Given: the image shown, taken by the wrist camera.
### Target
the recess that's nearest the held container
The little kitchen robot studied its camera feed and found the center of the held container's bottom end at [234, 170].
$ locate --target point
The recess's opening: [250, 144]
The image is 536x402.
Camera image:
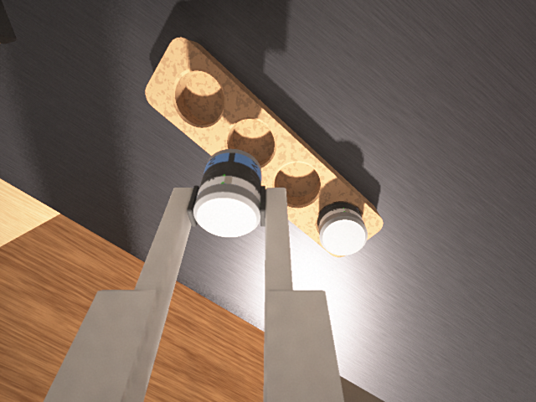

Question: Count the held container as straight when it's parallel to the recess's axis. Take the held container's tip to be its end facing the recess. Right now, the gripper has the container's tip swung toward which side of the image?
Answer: Left
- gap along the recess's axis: 33.8 mm
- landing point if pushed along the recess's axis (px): [245, 155]
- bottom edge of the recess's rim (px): [250, 167]
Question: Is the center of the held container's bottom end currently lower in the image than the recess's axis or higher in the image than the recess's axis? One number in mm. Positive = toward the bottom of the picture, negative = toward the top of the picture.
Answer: +7.6
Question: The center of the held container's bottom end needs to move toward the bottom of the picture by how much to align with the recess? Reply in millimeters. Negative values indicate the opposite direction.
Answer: -7.6
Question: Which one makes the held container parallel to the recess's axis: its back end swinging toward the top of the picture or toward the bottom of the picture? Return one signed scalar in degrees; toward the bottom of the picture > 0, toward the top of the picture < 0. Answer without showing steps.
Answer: -19.7
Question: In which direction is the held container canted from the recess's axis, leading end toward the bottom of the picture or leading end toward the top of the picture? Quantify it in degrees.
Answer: up, 19.7°
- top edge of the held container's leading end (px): [231, 149]
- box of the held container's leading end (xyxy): [209, 149, 258, 188]
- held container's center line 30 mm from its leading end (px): [228, 207]
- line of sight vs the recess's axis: 16.8°
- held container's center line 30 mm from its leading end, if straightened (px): [219, 190]
